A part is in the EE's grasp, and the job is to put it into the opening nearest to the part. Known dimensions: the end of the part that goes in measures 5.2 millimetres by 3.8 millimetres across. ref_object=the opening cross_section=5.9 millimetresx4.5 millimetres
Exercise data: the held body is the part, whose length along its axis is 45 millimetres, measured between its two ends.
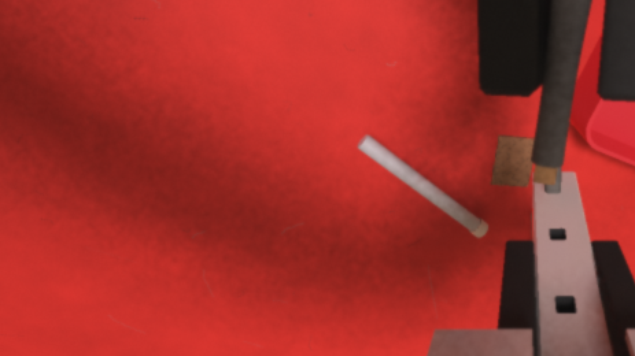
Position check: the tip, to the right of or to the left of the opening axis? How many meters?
0.005 m left

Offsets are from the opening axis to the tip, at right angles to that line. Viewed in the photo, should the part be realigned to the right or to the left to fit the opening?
Right

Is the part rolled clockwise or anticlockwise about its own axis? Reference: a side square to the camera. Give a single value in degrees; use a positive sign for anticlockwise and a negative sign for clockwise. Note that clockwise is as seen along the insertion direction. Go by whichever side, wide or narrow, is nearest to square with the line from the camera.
1

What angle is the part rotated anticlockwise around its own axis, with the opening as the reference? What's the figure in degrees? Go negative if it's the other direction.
-6

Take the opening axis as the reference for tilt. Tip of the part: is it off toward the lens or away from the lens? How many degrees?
Away from the lens, 6°

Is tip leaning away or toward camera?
away

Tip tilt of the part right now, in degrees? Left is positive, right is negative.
+6°

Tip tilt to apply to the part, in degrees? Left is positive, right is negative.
-6°

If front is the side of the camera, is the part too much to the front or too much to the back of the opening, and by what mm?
Too much to the front, 4 mm.

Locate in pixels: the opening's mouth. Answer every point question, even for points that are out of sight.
[565, 304]

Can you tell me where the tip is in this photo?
[544, 176]

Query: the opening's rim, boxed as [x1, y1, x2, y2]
[554, 295, 577, 313]

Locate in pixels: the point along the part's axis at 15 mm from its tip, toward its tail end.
[557, 91]

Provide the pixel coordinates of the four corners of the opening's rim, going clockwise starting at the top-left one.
[554, 295], [574, 295], [577, 313], [556, 313]

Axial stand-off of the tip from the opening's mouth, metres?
0.033 m

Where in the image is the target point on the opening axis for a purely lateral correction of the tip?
[574, 168]

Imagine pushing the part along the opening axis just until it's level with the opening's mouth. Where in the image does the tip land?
[541, 315]

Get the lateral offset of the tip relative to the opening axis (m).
0.006
